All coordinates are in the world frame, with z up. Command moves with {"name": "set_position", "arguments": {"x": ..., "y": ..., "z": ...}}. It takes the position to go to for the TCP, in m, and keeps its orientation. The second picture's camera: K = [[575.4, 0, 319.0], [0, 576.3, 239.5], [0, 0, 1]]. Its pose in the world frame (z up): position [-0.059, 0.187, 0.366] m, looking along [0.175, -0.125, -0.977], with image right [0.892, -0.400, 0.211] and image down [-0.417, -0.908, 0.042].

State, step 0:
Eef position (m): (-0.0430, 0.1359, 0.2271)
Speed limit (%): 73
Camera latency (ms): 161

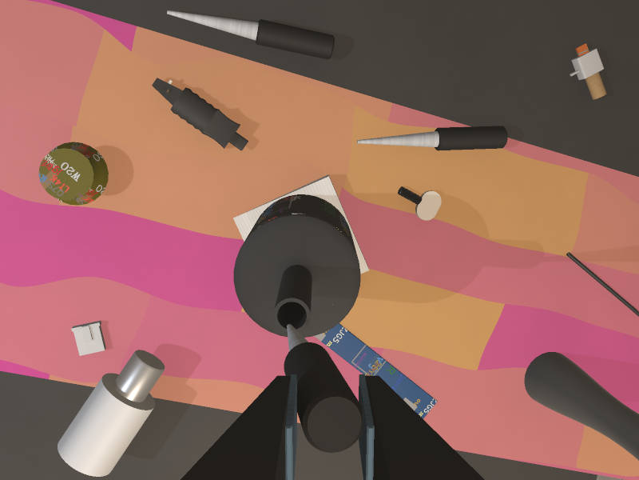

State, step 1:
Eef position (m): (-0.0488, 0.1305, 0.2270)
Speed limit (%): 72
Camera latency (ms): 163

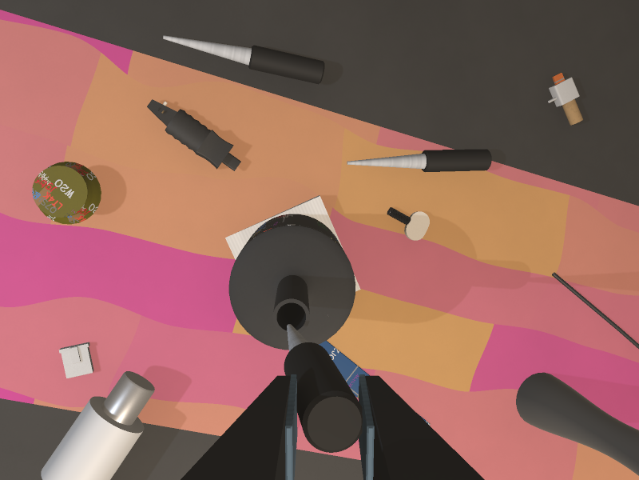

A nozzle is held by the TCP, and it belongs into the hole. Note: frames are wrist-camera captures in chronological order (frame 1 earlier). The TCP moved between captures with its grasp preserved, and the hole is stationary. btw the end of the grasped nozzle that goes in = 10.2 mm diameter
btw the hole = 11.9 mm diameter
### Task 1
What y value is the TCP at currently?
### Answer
0.1305 m
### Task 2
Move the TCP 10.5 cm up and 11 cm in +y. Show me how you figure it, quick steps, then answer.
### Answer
Now at (-0.0488, 0.1305, 0.2270)
Move by (0.0000, 0.1100, 0.1050)
x: -0.0488 + 0.0000 = -0.0488
y: 0.1305 + 0.1100 = 0.2405
z: 0.2270 + 0.1050 = 0.3320
Answer: {"name": "set_position", "arguments": {"x": -0.0488, "y": 0.2405, "z": 0.3320}}
